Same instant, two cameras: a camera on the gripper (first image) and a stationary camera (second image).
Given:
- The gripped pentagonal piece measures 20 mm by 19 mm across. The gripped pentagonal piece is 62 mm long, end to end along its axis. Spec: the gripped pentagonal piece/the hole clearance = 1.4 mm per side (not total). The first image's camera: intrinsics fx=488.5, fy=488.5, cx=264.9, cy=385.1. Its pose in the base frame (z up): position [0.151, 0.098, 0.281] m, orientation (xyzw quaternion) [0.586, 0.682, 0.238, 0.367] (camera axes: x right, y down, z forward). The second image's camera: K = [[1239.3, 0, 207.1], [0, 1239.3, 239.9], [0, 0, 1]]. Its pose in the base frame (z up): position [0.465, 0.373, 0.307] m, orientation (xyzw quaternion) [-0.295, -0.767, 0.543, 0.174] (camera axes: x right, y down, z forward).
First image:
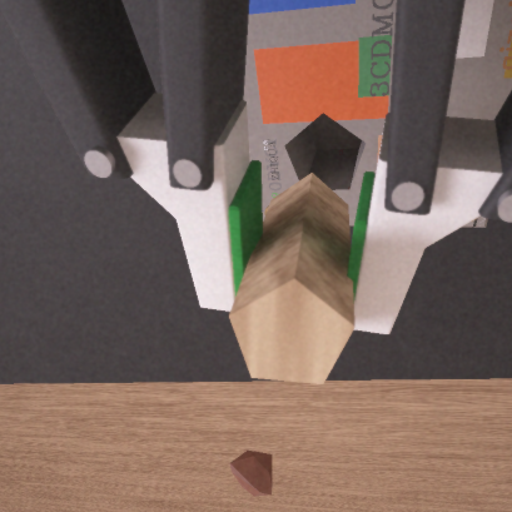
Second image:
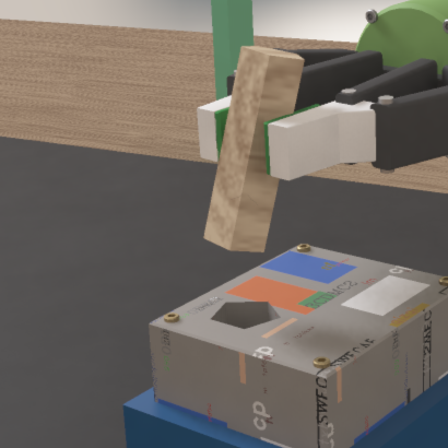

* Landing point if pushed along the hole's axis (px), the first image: [323, 167]
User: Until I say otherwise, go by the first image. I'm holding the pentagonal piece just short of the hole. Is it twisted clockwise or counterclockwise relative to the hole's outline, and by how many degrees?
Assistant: Clockwise, 7 degrees.
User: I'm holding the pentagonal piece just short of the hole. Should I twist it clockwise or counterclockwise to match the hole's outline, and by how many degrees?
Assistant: Counterclockwise, 7 degrees.
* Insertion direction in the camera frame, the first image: [0.22, -0.75, 0.62]
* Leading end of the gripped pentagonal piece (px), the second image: [235, 242]
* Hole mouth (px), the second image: [245, 313]
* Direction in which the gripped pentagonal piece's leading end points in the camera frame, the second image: [-0.19, 0.95, 0.26]
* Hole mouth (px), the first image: [324, 157]
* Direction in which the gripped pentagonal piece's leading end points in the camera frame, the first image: [0.12, -0.60, 0.79]
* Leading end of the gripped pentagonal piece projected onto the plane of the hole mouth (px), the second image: [238, 316]
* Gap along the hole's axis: 26.0 mm
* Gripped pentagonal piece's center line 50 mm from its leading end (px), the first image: [295, 303]
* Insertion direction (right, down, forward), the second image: [0.05, 0.93, 0.35]
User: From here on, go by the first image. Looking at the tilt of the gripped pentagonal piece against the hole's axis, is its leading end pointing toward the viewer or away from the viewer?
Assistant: Away
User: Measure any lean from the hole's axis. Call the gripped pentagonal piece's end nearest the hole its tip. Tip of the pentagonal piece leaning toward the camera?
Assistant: No
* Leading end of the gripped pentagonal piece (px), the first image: [308, 214]
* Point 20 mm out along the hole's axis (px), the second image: [243, 257]
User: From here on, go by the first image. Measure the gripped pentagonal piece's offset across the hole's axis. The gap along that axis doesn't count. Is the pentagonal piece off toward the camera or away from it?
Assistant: away
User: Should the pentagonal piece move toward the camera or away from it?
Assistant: toward
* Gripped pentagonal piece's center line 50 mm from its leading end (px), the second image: [266, 91]
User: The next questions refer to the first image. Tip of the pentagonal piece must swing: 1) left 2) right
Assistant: 2
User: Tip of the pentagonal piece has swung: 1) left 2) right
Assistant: 1
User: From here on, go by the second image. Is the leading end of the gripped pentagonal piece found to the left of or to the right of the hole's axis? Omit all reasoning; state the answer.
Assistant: Left
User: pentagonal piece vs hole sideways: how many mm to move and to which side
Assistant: 2.3 mm, right
